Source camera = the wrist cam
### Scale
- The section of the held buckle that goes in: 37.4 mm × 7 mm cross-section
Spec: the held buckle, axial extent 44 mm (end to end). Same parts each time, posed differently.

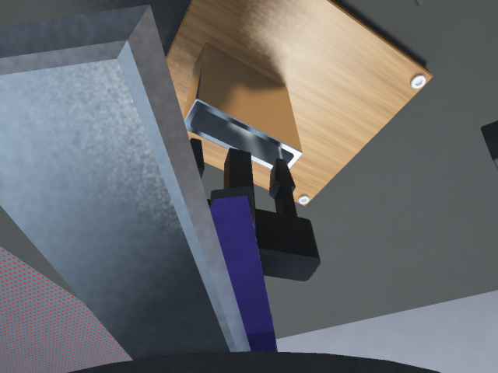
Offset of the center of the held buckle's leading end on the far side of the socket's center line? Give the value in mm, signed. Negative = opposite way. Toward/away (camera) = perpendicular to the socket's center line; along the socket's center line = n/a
2.8
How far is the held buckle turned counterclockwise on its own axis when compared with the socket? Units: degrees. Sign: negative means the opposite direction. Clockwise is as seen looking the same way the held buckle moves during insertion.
14
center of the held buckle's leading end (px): (237, 157)
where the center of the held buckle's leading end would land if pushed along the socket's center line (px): (237, 147)
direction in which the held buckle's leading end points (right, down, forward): [-0.04, -0.65, 0.76]

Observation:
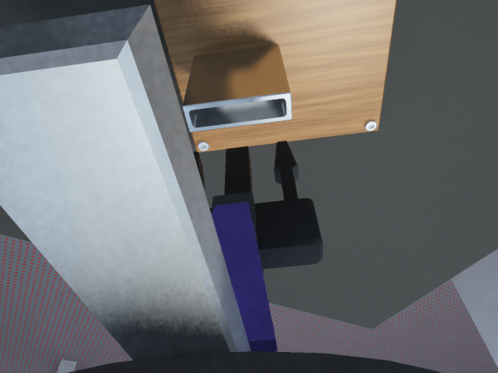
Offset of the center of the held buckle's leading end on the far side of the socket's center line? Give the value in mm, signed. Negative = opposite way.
0.0
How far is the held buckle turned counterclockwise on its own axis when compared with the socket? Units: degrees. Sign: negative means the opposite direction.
0
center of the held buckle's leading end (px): (238, 154)
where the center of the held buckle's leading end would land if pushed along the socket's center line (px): (238, 113)
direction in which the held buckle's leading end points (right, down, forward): [-0.03, -0.67, 0.74]

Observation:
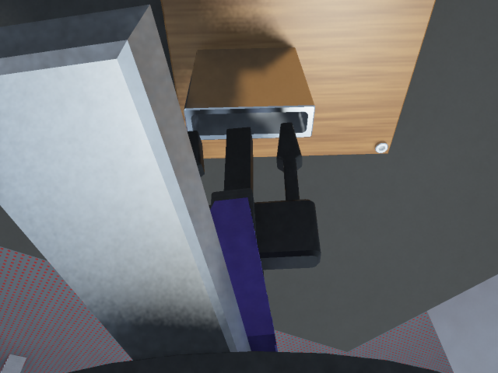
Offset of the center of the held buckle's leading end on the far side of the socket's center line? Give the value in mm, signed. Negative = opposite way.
-0.1
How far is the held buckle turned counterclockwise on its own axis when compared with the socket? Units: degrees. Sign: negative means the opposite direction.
7
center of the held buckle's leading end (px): (240, 134)
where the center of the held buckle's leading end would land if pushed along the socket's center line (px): (239, 124)
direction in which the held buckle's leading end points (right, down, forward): [0.00, -0.83, 0.55]

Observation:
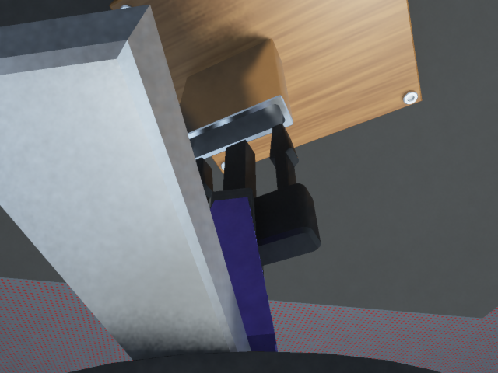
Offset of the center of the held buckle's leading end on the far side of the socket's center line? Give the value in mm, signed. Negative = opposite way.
1.6
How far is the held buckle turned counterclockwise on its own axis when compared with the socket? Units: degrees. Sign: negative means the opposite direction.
3
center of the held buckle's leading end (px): (240, 149)
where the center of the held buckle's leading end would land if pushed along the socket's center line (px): (240, 137)
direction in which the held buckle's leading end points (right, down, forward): [0.00, -0.71, 0.70]

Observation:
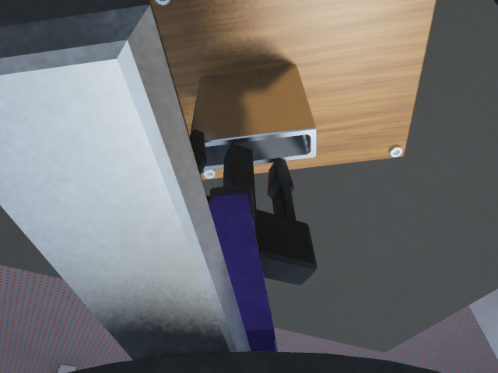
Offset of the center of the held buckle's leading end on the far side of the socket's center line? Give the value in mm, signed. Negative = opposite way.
0.2
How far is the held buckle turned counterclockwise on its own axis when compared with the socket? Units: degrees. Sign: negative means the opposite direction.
-31
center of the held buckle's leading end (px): (237, 153)
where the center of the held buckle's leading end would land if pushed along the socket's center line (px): (237, 152)
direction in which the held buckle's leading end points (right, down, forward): [-0.03, -0.69, 0.73]

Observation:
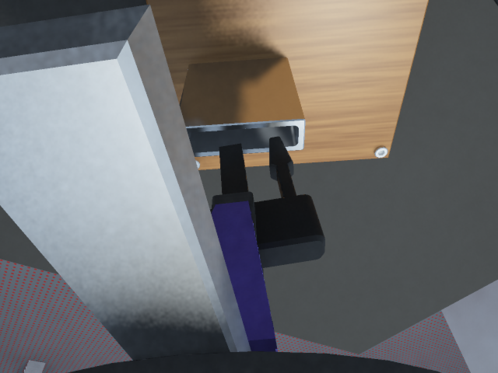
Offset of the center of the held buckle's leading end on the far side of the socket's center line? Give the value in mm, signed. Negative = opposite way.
4.2
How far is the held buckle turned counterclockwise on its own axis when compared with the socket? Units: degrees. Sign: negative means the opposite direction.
4
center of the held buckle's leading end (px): (231, 152)
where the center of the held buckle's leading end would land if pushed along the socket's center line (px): (231, 150)
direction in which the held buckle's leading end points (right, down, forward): [-0.10, -0.69, 0.72]

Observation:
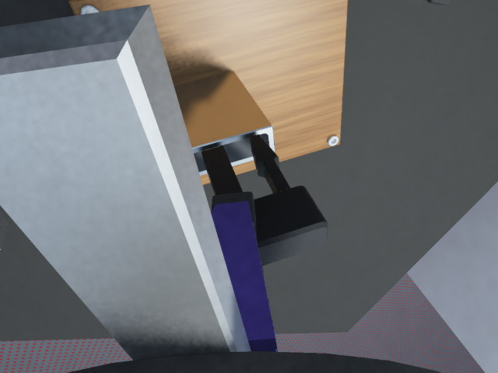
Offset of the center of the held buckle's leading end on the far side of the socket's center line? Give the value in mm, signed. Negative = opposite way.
-2.2
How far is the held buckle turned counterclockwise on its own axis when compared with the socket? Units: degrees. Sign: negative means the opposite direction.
0
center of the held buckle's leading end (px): (213, 155)
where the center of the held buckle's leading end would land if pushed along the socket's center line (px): (212, 152)
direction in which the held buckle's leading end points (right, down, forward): [-0.29, -0.65, 0.70]

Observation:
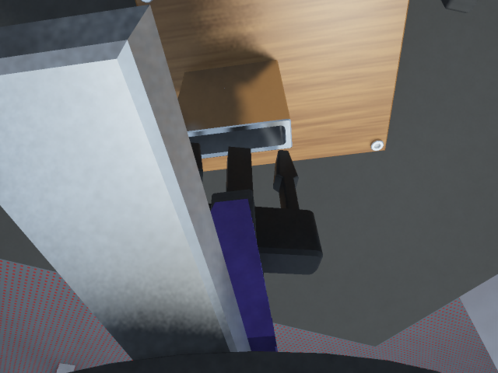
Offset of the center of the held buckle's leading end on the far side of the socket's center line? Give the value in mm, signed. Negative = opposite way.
0.3
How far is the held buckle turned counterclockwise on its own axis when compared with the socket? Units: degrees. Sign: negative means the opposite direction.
-14
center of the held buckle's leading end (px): (238, 154)
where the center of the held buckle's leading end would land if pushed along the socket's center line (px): (238, 142)
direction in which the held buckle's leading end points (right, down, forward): [-0.03, -0.67, 0.74]
